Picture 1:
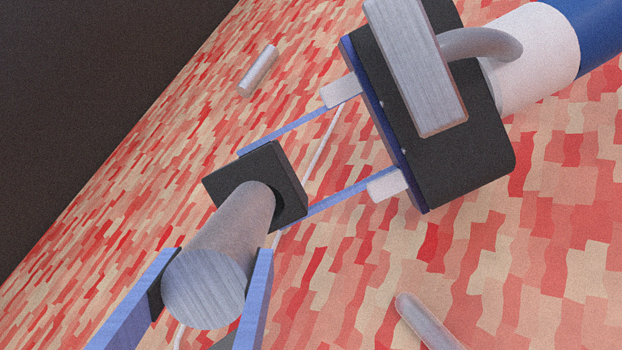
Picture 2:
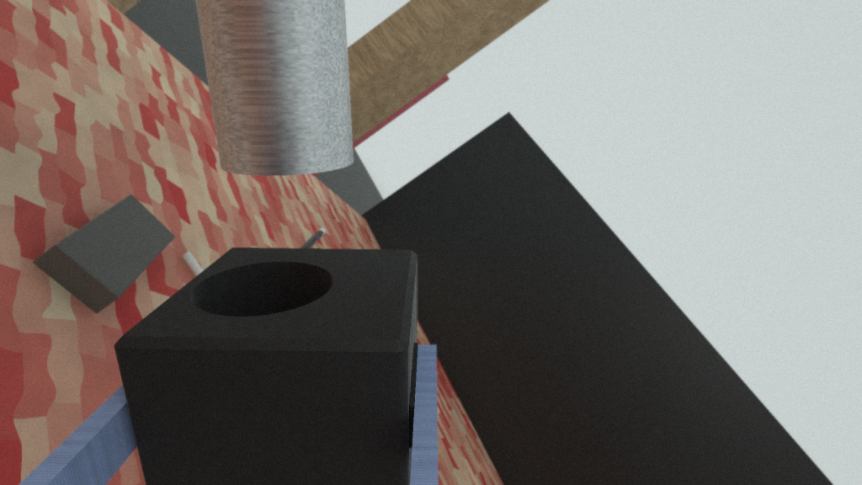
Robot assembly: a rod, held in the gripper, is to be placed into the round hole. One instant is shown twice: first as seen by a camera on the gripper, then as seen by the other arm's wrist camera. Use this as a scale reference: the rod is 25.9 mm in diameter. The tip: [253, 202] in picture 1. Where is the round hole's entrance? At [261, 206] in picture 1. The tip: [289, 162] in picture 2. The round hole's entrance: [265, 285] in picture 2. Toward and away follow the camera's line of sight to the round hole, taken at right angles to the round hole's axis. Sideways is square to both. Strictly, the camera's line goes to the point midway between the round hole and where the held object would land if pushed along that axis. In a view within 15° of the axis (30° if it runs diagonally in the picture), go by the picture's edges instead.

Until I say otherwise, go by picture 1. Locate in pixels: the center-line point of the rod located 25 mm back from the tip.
[246, 215]
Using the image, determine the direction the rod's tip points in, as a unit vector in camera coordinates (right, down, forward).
[-0.02, -0.18, 0.98]
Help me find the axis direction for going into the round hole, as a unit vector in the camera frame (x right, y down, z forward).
[0.00, -0.18, 0.98]
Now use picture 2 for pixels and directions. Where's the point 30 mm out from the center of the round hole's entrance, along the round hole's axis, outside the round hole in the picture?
[251, 156]
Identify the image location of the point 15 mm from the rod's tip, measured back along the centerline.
[281, 85]
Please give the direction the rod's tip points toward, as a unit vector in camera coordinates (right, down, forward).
[0.00, 0.94, 0.34]
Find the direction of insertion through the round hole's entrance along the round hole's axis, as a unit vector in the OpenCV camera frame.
[-0.01, 0.95, 0.32]
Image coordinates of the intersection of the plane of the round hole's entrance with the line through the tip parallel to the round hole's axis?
[300, 294]
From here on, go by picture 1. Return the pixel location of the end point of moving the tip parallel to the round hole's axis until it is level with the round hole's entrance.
[260, 190]
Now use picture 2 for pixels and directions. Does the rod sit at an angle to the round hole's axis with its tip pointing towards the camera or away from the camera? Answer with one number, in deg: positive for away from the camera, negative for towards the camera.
1.1
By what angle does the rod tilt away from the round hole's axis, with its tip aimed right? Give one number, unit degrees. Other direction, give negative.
1.1
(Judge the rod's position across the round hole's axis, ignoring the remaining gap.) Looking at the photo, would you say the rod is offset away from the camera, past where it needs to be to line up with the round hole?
No
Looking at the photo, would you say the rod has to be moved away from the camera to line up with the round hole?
Yes
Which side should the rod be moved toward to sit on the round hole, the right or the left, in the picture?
left
